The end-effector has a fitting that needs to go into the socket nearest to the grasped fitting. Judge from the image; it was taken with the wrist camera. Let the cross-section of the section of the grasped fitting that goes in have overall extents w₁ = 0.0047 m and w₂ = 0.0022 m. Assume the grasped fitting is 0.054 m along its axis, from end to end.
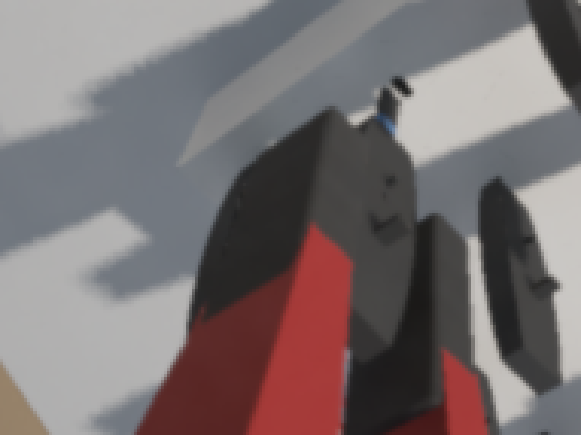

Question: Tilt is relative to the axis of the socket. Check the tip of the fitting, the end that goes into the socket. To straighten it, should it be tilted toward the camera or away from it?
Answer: Toward the camera
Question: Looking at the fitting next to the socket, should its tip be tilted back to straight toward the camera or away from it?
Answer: Its tip should be tilted back toward the camera.
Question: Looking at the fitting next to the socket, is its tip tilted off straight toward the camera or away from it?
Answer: Its tip is tilted off away from the camera.
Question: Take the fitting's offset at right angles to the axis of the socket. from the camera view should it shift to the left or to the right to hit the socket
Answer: to the right
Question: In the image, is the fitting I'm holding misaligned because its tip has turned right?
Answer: Yes
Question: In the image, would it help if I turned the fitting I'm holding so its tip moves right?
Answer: No
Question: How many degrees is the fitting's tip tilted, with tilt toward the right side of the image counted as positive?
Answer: 3°
